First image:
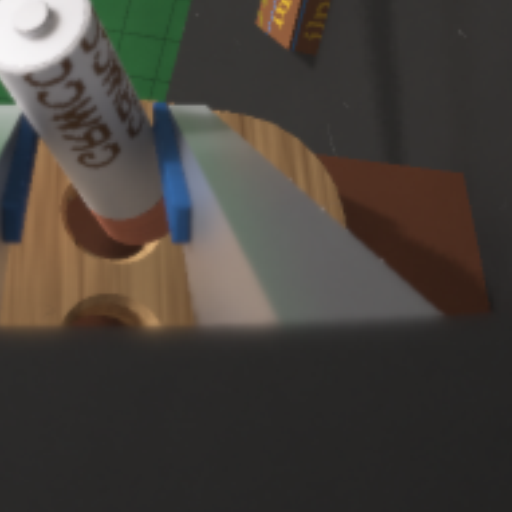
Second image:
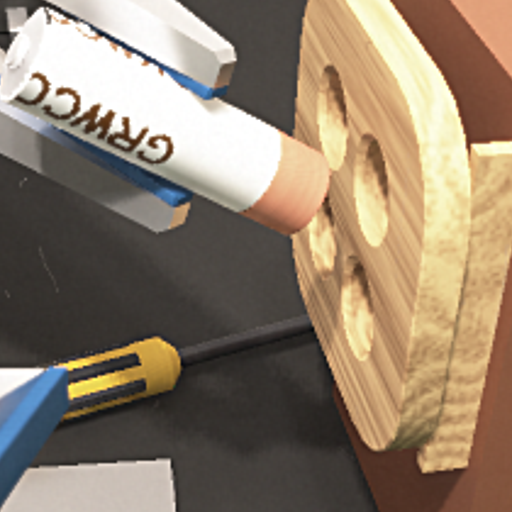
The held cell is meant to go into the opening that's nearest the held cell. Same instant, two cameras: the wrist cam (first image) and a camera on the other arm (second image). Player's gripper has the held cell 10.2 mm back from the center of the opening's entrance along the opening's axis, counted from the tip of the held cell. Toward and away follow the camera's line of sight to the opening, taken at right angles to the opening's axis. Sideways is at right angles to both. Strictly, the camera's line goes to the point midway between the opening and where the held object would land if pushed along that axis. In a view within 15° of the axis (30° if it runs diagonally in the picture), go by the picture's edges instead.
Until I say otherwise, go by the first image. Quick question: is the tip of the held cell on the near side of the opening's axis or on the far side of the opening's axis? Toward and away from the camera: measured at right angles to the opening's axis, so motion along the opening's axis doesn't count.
Near side

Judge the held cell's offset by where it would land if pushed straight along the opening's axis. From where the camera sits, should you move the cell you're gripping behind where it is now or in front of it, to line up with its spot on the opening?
Behind

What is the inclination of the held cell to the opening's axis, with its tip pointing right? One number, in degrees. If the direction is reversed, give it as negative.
27

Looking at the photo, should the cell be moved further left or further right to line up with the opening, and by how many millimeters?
Further left, 3.3 mm

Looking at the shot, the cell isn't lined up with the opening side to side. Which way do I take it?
Left

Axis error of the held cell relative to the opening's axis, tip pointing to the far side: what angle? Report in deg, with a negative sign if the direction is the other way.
17

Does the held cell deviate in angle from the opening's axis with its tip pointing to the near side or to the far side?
Far side
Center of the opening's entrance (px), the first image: (112, 214)
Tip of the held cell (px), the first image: (141, 205)
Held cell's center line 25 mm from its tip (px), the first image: (95, 127)
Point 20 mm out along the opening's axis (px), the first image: (147, 157)
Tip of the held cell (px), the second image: (303, 194)
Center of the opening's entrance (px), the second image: (371, 190)
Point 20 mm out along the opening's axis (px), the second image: (248, 199)
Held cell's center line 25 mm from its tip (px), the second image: (172, 129)
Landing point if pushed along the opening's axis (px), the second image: (364, 190)
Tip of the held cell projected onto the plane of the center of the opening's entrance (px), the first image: (123, 232)
